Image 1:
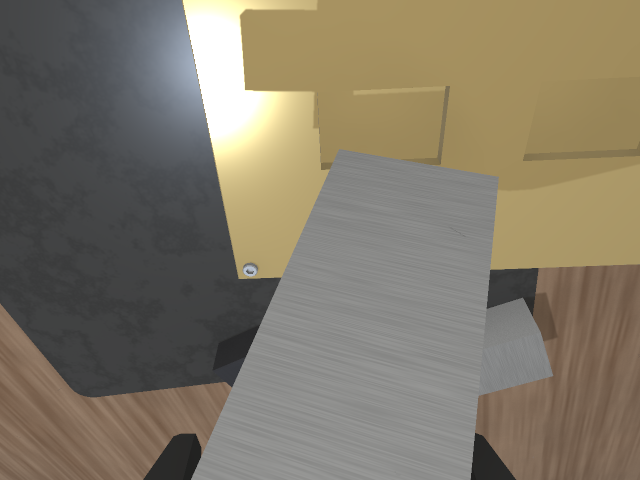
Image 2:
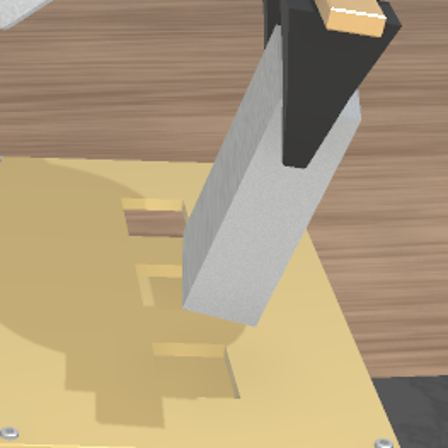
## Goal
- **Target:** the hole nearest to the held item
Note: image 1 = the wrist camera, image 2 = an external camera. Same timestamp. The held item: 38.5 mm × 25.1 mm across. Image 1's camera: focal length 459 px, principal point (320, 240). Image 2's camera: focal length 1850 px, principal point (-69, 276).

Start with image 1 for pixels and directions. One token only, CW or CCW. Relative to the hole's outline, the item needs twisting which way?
CCW
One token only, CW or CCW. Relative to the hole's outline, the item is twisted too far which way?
CW
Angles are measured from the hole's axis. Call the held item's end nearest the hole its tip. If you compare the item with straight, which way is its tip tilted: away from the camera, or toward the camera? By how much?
Toward the camera, 7 degrees
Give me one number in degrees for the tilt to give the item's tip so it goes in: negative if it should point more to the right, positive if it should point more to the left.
+21°
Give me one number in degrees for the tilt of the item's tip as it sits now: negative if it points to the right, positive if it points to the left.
-21°
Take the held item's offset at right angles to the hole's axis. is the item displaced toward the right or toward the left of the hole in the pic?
toward the right
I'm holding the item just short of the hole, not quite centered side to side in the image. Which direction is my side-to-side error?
Rightward.
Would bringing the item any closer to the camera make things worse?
No
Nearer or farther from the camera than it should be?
farther
